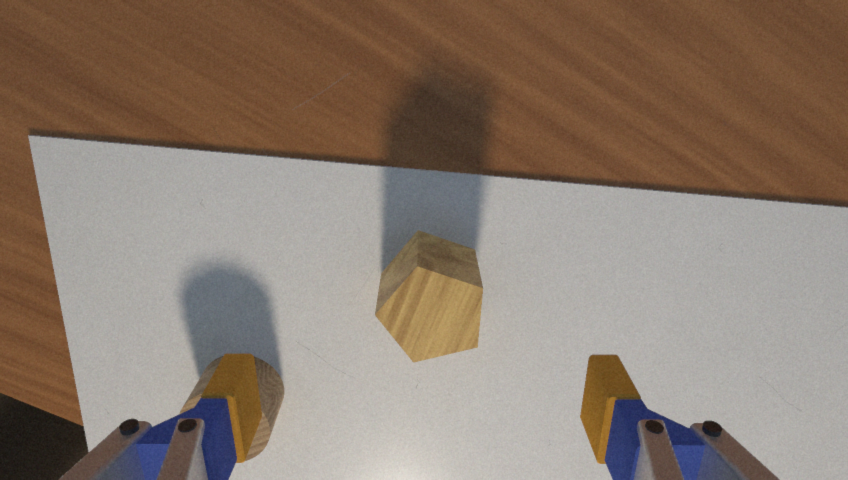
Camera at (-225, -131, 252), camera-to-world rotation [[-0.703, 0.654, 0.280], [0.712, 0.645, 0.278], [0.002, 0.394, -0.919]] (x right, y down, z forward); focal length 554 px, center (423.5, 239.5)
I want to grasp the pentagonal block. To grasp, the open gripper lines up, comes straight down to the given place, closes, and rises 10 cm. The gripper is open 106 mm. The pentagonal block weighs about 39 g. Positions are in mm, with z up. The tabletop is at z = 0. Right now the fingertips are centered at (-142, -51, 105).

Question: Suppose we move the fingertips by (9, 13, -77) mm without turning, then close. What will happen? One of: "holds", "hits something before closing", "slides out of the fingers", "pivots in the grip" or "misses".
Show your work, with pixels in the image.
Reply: Open fingertips: (313, 307) and (541, 308)
Their height above the table: 28 mm
Way in: clear.
The fingers overlap it by 13 mm from their tips.
Width at the pads: 46 mm
Once gripped, the pads press on it head-on.
Weight: about 39 g
Center of mass: (432, 294), 3 mm horizontally from the middle of where it's gripped
The pads can hold that.
Answer: holds

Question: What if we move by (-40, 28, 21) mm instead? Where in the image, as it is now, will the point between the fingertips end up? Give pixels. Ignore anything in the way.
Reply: (589, 406)

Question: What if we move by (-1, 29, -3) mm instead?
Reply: (483, 428)

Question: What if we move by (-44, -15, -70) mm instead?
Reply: (470, 196)

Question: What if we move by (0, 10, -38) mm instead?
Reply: (439, 339)

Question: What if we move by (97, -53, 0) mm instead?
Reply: (119, 461)

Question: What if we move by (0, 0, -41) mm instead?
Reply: (421, 320)

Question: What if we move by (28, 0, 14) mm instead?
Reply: (358, 467)

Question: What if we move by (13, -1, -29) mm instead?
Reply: (395, 356)
